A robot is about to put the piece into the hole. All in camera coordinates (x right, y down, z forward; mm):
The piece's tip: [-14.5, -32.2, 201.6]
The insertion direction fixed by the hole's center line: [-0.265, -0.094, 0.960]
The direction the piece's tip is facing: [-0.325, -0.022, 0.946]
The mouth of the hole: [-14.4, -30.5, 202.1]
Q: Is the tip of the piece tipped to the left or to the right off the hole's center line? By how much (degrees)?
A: 3.6° left
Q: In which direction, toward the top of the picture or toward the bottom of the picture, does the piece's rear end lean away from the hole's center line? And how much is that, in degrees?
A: 4.1° up
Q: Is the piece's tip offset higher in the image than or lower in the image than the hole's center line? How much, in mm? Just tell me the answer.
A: 1.8 mm higher
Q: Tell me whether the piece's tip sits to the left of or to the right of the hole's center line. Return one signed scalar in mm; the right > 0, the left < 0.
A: -0.1
